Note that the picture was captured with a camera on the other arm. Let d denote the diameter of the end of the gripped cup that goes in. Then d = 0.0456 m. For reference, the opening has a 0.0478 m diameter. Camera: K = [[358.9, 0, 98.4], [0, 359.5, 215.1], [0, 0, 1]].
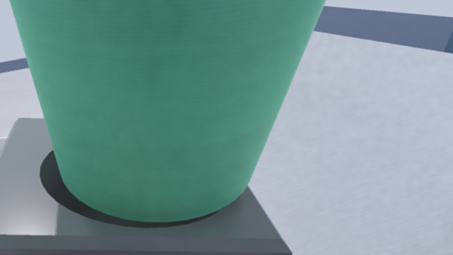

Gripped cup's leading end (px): (152, 157)
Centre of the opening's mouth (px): (136, 168)
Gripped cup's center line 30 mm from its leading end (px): (158, 22)
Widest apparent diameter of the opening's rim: 196 px
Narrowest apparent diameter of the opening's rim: 96 px
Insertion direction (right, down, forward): [-0.02, 0.81, 0.59]
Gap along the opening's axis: 3 mm
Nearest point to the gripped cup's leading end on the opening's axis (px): (137, 156)
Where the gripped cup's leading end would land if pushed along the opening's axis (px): (151, 169)

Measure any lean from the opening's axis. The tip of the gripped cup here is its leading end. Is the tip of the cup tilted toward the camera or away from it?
away

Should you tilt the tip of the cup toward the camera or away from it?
toward

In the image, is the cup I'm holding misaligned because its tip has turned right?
Yes

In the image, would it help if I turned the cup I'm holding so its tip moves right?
No
